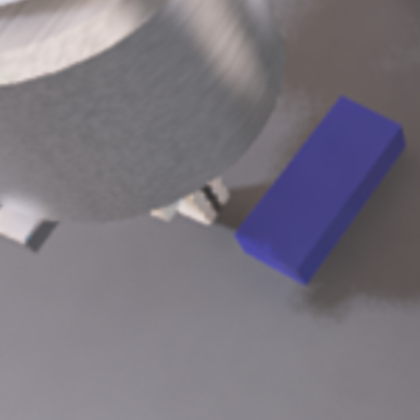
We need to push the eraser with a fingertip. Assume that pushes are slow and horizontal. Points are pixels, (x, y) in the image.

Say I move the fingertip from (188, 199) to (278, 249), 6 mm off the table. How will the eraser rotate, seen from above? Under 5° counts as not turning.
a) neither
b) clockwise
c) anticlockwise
c
